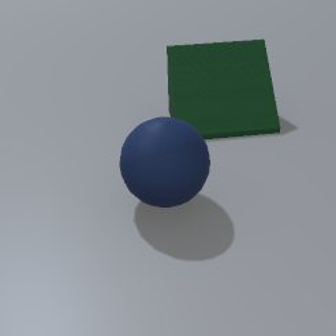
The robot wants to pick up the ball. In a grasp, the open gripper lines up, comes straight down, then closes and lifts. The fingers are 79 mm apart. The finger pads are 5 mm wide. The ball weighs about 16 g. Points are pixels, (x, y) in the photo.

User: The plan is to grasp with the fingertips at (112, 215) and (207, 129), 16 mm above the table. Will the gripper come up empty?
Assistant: No.
